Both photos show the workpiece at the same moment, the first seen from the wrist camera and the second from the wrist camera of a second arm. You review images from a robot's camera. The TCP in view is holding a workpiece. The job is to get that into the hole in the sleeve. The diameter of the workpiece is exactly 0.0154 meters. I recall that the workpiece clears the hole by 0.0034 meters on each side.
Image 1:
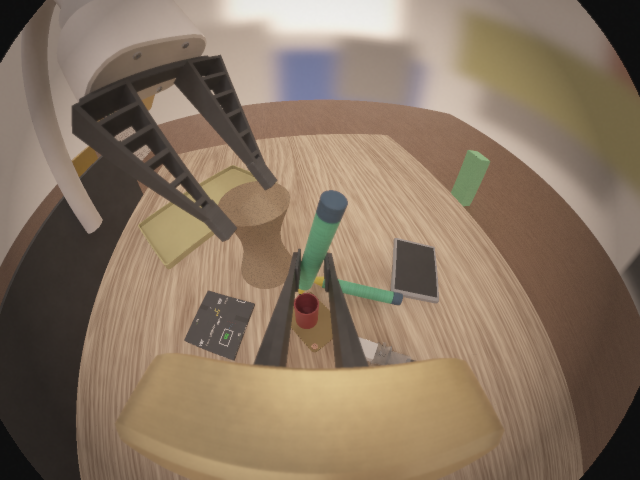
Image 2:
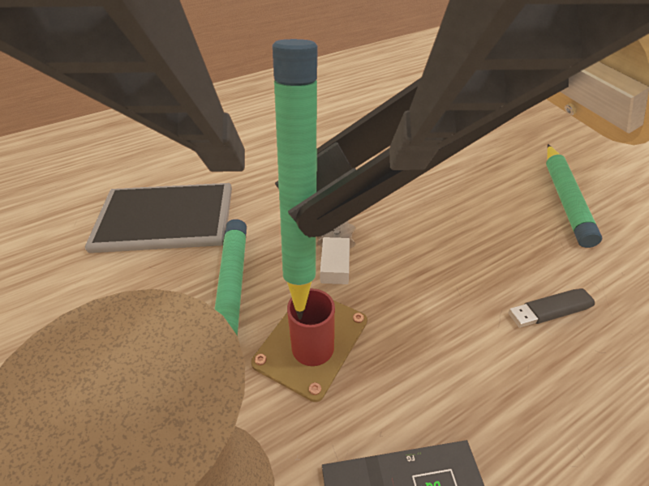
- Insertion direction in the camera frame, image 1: [-0.01, 0.68, 0.73]
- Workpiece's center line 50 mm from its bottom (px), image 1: (308, 270)
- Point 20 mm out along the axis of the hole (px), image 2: (309, 282)
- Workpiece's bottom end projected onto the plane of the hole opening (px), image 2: (300, 322)
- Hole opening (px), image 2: (310, 307)
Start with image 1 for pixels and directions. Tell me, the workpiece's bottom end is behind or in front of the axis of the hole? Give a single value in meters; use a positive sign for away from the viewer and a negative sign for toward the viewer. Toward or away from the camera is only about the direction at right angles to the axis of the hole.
+0.0085
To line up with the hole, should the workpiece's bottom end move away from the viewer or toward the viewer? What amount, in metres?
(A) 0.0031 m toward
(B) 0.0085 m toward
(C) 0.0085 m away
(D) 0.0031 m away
B
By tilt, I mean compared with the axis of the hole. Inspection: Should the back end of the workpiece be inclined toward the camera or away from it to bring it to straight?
The back end should be inclined 6° away from the camera.
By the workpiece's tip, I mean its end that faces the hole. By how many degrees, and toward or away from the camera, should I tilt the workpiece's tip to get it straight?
6 degrees, toward the camera.
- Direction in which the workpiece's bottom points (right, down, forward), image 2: [-0.02, 0.83, 0.55]
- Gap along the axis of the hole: 0.0033 m
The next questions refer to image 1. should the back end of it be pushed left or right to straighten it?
left
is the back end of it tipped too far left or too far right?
right
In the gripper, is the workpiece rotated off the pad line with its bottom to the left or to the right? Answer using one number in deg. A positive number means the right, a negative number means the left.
-10
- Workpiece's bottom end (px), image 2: (300, 318)
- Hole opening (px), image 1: (306, 303)
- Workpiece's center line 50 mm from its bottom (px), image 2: (298, 234)
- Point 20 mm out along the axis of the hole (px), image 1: (306, 293)
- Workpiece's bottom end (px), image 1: (299, 294)
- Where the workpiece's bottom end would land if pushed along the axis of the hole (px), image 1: (299, 296)
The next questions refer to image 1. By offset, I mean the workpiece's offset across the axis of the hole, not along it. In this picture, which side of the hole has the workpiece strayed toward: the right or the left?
It has strayed toward the left.
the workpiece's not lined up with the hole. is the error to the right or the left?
to the left
